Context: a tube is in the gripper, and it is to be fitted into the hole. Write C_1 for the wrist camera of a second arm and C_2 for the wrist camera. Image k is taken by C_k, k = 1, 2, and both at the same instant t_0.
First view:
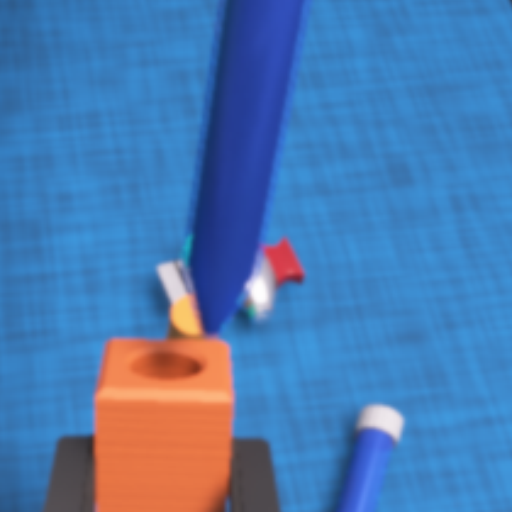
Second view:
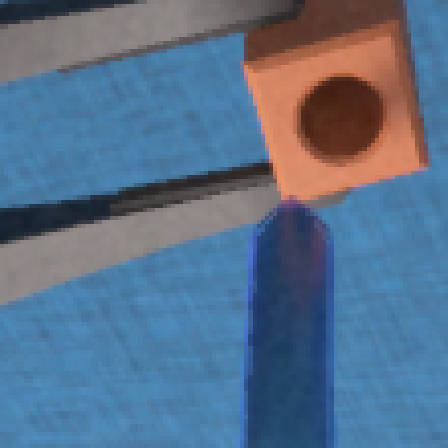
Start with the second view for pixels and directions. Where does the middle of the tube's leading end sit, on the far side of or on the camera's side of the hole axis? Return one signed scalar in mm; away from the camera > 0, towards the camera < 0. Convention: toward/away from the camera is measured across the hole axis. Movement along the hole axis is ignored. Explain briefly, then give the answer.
The second view: tip at (292, 205), hole at (342, 119)
The first view: tip at (209, 336), hole at (166, 362)
Let g be the gap along the axis, d the offset away from the second view's camera, and s the offset to the right in the second view
s ≈ -7.7 mm
In the second view it looks 11.4 mm out along the axis: 0.38 g + 0.93 d + 0.04 s = 11.4
In the first view it looks 4.2 mm out along the axis: 0.91 g - 0.1 d + 0.41 s = 4.2
Solving: g = 9.1 mm, d = 8.9 mm
Answer: 8.9
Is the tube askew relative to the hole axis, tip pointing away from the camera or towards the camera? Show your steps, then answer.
Tip at (292, 205)
50 mm back along its center line: (287, 419)
If it were straight, that would be at (290, 382)
The difference has a component of 38.6 px away from the camera
At about 6.9 px/mm, that's 38.6 / 6.9 = 5.6 mm
Its rear end leans asin(5.6 / 50) = 6° that way, so its tip points towards the camera
Answer: towards
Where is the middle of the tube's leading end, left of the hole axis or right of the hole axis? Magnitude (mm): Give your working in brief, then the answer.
Tip at (292, 205), hole at (342, 119)
Gap along the axis ≈ 9.1 mm
Pushed straight in, it lands at (292, 179)
Its miss has a component of 51.4 px left
Scale that way ≈ 6.66 px/mm
Offset = 51.4 / 6.66 = 7.7 mm
Answer: 7.7 mm left
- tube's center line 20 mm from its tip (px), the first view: (229, 214)
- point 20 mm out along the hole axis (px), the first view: (168, 250)
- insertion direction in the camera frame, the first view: [-0.01, 0.87, 0.50]
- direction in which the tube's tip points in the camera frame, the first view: [-0.11, 0.84, 0.53]
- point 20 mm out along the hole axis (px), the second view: (345, 176)
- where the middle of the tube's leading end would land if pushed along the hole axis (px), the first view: (206, 387)
